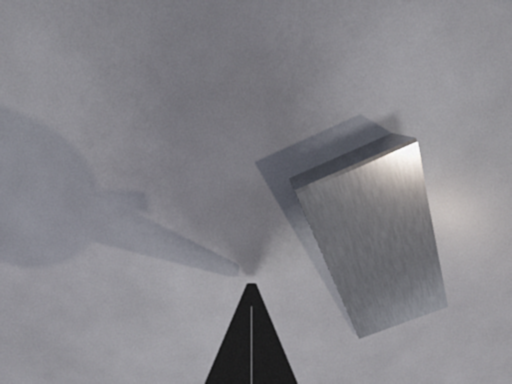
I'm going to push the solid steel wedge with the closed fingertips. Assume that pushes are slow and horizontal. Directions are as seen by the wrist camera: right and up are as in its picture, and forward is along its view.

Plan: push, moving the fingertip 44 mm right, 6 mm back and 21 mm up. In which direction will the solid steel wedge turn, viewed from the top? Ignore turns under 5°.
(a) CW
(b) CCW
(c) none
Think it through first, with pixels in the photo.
The push goes from (251, 288) to (340, 249).
In the photo, it goes mostly right.
The center of mass is at (370, 230). Projected to the push's height, it's at (373, 233).
The push's line passes through the center of mass.
Pushing right, through the center of mass, slides it with almost no turn.
Answer: c
